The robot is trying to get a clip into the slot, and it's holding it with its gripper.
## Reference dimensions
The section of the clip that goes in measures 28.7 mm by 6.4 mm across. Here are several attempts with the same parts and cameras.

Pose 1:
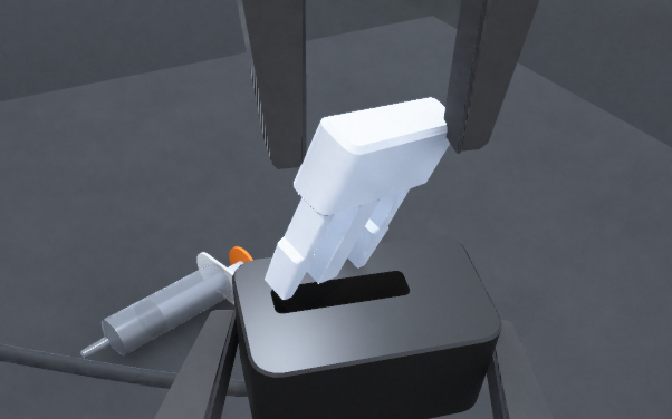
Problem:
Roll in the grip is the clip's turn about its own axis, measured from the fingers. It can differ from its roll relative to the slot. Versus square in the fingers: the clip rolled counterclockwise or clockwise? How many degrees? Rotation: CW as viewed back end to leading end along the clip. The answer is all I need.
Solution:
counterclockwise, 29 degrees
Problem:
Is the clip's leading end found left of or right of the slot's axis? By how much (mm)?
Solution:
left, 5 mm
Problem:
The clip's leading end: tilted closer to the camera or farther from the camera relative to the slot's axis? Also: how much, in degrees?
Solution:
closer, 2 degrees
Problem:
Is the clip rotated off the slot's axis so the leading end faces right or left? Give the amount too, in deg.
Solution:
left, 19 degrees
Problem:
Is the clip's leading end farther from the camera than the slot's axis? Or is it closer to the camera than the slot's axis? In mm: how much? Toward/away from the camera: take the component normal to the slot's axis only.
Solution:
farther, 2 mm
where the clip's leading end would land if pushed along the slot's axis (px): (317, 284)
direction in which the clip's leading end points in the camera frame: [-0.42, 0.61, 0.67]

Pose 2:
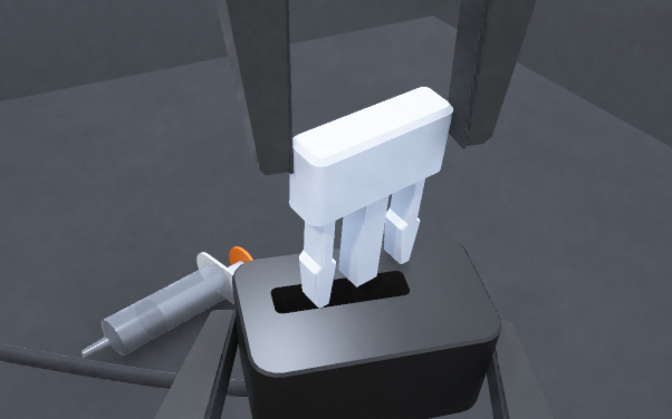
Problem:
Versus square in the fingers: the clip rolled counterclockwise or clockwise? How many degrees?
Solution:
counterclockwise, 19 degrees
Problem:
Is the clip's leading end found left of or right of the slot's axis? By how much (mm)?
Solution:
right, 3 mm
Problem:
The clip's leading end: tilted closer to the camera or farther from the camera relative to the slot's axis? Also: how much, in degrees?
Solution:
farther, 1 degree
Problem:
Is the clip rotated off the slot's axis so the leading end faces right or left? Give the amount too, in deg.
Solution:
left, 1 degree
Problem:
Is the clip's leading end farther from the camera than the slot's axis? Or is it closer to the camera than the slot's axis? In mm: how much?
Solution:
farther, 5 mm
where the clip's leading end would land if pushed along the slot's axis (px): (357, 277)
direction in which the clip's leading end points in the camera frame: [-0.11, 0.62, 0.78]

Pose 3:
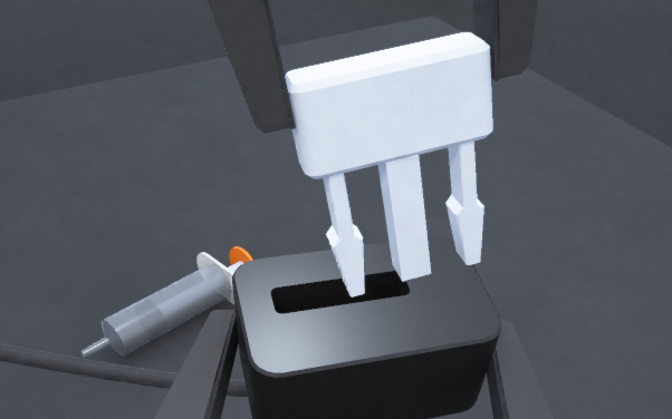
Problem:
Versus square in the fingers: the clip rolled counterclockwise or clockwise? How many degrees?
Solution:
0 degrees
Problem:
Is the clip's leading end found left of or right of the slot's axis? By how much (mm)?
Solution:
right, 14 mm
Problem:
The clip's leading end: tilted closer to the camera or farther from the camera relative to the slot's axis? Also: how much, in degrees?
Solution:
closer, 11 degrees
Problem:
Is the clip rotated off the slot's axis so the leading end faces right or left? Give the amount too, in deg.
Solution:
right, 14 degrees
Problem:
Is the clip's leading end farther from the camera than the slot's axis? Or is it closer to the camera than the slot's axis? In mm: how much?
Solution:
closer, 9 mm
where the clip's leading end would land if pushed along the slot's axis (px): (401, 330)
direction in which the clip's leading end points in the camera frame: [0.13, 0.78, 0.61]

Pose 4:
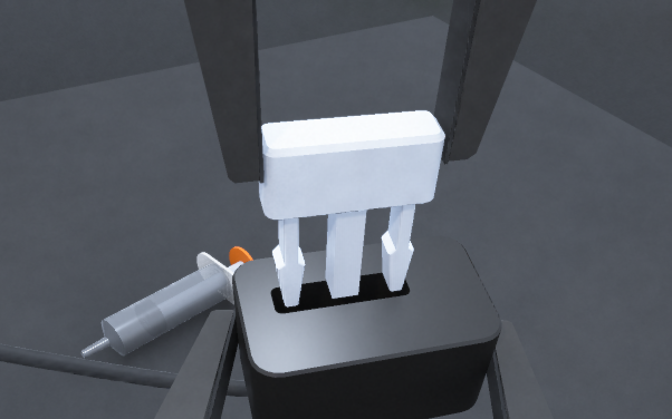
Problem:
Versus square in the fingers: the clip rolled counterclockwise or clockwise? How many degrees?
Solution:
0 degrees
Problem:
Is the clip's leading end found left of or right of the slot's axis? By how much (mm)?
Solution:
0 mm
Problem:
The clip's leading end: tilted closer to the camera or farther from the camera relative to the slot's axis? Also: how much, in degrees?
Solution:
0 degrees
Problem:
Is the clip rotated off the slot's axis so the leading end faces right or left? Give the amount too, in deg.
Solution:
0 degrees
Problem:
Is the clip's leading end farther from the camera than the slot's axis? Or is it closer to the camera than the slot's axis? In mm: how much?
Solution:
0 mm
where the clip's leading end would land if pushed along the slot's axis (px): (341, 291)
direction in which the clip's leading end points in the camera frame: [-0.09, 0.64, 0.76]

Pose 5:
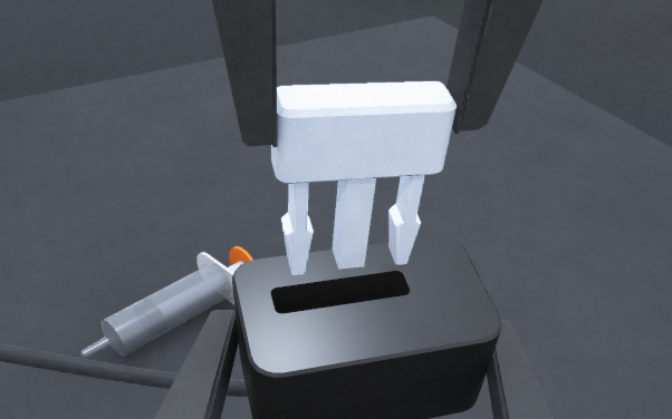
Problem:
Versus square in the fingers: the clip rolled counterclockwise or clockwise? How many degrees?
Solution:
0 degrees
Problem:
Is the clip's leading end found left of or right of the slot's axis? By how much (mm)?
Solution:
right, 1 mm
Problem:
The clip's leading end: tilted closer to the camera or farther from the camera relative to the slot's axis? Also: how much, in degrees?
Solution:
closer, 1 degree
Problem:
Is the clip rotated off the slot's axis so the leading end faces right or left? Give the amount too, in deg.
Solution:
left, 1 degree
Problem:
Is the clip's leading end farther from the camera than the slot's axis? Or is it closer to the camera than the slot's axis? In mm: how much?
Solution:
farther, 6 mm
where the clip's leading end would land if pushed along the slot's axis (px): (346, 272)
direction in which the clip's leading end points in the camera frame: [-0.12, 0.65, 0.75]

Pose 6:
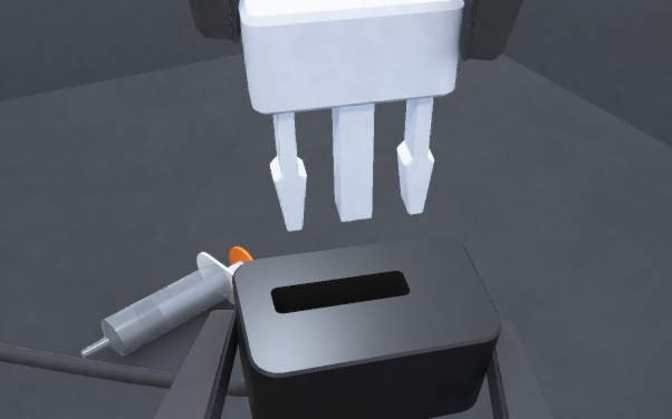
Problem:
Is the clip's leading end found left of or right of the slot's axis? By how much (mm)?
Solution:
right, 1 mm
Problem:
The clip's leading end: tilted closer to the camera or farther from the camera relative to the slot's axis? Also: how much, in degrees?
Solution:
0 degrees
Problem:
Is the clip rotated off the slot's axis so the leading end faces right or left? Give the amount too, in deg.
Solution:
right, 4 degrees
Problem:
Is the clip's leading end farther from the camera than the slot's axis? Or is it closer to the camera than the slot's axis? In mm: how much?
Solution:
closer, 3 mm
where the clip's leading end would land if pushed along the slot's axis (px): (346, 300)
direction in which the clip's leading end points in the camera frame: [-0.03, 0.65, 0.76]
